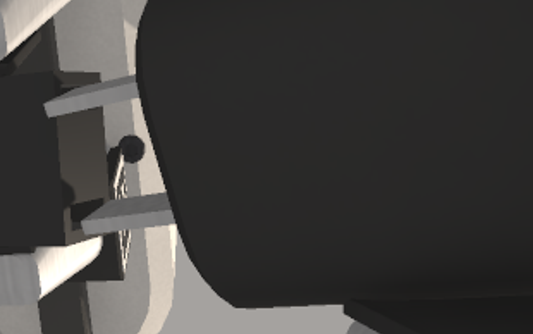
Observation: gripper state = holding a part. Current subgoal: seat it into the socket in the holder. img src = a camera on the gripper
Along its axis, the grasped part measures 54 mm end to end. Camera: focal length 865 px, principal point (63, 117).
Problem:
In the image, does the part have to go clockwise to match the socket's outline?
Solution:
Yes.

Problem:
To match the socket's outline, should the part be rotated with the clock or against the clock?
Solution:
with

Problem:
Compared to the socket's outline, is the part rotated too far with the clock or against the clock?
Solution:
against

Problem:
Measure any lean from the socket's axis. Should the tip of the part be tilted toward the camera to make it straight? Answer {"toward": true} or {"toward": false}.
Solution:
{"toward": true}

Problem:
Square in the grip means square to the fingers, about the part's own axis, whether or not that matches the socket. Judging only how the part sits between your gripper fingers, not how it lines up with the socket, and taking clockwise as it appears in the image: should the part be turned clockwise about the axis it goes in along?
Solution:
Yes

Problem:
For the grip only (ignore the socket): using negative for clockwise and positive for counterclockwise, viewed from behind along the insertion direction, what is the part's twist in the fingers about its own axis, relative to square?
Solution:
14°

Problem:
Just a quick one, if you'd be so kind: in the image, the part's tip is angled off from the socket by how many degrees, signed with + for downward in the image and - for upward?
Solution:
+6°

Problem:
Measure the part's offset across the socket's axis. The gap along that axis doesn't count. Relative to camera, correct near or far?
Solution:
Far
